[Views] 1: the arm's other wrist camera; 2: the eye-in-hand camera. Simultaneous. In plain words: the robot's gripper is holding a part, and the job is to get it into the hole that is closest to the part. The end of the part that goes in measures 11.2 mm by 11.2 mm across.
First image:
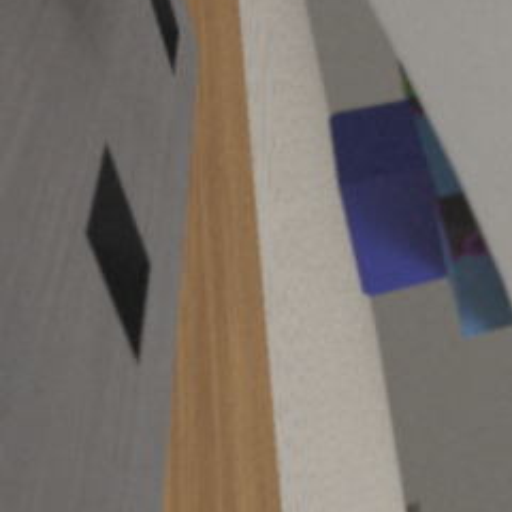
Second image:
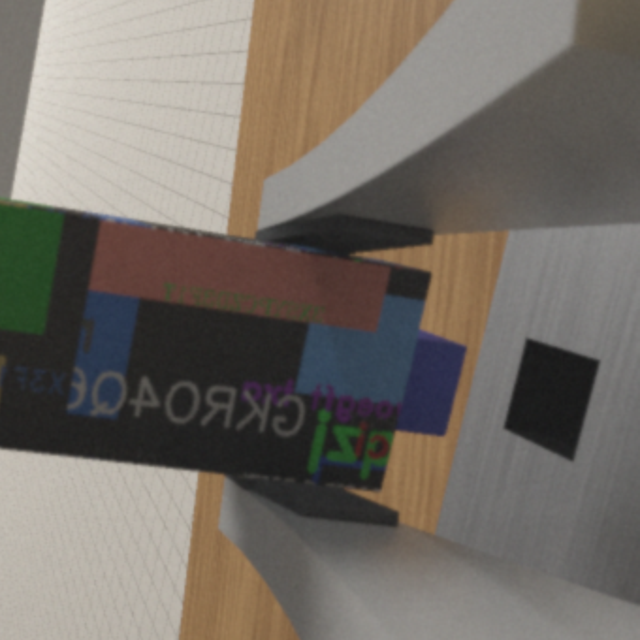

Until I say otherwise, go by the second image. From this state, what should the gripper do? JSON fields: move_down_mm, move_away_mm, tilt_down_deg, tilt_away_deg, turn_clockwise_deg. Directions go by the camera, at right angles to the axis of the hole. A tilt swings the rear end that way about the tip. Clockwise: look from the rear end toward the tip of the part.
{"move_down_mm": 0.1, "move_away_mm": -0.1, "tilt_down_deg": 0, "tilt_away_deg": 0, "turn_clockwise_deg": 0}
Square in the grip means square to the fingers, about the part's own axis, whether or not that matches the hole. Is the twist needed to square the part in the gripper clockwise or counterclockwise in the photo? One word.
counterclockwise
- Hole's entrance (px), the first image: (121, 250)
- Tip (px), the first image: (344, 204)
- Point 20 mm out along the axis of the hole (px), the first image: (386, 194)
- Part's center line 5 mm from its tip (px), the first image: (406, 190)
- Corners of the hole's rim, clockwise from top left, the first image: (106, 139), (151, 264), (138, 367), (85, 233)
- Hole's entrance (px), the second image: (548, 396)
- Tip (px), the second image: (430, 379)
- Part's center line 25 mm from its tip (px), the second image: (241, 353)
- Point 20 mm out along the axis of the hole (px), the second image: (405, 376)
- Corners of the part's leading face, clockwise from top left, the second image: (415, 329), (467, 347), (446, 434), (397, 407)
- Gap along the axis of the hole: 0.0166 m
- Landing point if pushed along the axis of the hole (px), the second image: (548, 396)
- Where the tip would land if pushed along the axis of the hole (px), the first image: (121, 252)
